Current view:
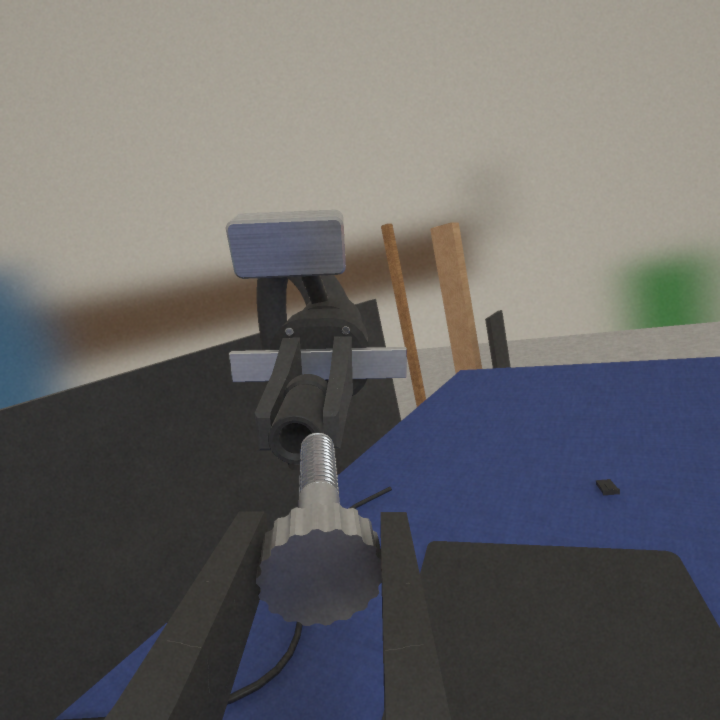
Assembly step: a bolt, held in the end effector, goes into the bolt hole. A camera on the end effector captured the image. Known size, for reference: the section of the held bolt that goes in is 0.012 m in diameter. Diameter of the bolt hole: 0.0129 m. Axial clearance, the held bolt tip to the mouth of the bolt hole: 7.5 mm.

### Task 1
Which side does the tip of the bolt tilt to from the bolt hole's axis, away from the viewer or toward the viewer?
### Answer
Toward

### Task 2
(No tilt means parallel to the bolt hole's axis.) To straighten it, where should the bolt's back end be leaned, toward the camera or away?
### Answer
It should be leaned toward the camera.

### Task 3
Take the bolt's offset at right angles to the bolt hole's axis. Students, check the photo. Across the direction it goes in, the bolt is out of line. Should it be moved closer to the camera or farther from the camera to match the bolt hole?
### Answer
Farther

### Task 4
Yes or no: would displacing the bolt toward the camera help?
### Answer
No
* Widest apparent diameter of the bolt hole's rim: 34 px
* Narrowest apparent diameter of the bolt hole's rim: 31 px
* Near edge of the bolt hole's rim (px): [298, 425]
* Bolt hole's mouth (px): [295, 440]
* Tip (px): [317, 446]
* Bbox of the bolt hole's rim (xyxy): [278, 425, 312, 455]
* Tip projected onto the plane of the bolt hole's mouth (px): [319, 436]
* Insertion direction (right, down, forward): [-0.01, -0.28, 0.96]

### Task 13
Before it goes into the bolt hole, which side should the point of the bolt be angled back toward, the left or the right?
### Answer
It should be angled back toward the right.

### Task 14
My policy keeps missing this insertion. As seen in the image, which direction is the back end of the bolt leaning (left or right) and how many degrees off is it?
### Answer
Right, 7 degrees
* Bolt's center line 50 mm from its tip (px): [321, 560]
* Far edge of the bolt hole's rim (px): [291, 455]
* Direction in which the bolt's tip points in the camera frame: [-0.12, -0.34, 0.93]

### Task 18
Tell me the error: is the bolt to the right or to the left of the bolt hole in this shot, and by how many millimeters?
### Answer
To the right, 8.4 millimeters

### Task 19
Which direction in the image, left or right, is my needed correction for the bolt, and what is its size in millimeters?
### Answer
Left, 8.4 mm
